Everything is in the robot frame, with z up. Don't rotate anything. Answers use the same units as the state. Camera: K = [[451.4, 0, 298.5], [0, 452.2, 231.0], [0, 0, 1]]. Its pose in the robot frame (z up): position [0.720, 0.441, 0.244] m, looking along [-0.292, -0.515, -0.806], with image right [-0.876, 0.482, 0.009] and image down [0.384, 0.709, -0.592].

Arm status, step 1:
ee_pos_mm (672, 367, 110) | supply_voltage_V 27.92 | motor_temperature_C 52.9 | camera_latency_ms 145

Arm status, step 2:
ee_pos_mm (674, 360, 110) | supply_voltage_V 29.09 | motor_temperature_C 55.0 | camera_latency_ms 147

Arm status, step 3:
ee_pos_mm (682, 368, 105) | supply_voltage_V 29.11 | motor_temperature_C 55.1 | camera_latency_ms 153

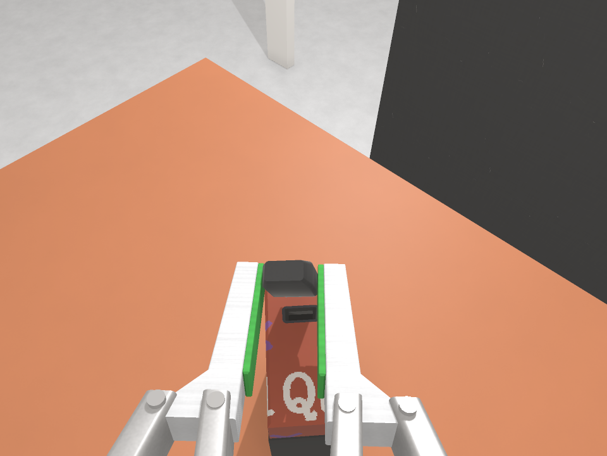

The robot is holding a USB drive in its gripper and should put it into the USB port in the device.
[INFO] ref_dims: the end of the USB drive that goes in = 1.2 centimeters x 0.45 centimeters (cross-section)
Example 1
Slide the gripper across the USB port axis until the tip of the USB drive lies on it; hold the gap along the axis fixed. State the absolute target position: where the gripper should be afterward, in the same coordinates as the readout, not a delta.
(685, 374, 105)
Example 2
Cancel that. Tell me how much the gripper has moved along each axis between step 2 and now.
(8, 8, -5)
